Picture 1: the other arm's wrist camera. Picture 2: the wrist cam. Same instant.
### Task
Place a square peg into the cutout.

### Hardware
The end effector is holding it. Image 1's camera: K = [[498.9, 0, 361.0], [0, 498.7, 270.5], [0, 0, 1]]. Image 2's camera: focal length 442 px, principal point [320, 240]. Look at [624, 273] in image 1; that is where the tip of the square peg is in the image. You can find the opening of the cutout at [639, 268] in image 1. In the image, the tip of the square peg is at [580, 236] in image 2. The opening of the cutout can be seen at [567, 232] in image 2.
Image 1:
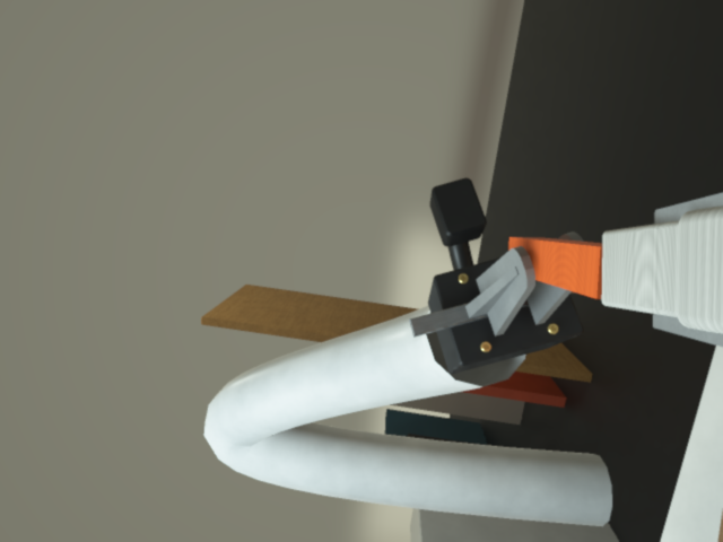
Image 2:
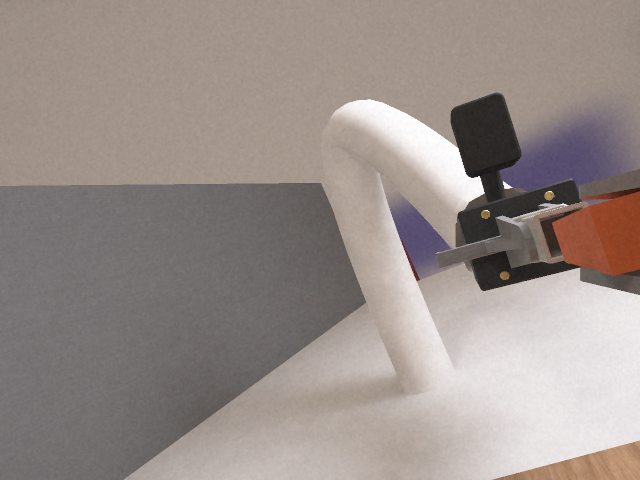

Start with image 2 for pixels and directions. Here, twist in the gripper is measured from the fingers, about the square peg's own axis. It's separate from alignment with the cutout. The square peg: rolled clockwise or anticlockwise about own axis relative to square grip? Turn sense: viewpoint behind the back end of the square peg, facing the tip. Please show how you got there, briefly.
Across its tip, its midline runs from [573, 216] to [587, 256]
Square in the fingers, that would run from [580, 215] to [581, 257]
So it's rolled about 16° anticlockwise
Final answer: anticlockwise

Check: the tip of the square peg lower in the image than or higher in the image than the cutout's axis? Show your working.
Tip at [580, 236], cutout at [567, 232]
Gap along the axis ≈ 10.4 mm
Pushed straight in, it lands at [572, 236]
Its miss has a component of 3.5 px toward the bottom of the picture
Scale that way ≈ 2.83 px/mm
Offset = 3.5 / 2.83 = 1.2 mm
Final answer: lower

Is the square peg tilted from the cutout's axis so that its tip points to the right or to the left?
right

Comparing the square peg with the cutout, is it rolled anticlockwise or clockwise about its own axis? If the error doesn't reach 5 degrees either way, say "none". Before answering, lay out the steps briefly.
Across its tip, its midline runs from [573, 216] to [587, 256]
Matched to the cutout, that would run from [574, 216] to [587, 256]
So it's rolled about 0°
Final answer: none

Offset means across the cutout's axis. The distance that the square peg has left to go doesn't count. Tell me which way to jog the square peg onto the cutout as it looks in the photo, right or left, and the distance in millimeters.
Left, 1.7 millimeters

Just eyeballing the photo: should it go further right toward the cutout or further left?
It should go further left.

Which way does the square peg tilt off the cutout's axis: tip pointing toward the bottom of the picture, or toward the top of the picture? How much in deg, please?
down, 1 degree

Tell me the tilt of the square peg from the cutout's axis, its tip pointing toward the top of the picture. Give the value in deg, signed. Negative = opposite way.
-1
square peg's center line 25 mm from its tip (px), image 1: [578, 264]
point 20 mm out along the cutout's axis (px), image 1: [600, 268]
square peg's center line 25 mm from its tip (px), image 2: [595, 234]
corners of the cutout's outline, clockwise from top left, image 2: [539, 219], [582, 207], [596, 246], [551, 258]
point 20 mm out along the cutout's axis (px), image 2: [583, 232]
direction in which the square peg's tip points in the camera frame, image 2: [0.38, 0.01, 0.92]
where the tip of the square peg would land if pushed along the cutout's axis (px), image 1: [646, 274]

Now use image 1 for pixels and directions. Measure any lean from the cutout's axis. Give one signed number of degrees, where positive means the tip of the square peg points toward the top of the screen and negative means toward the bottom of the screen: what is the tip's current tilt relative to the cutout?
-5
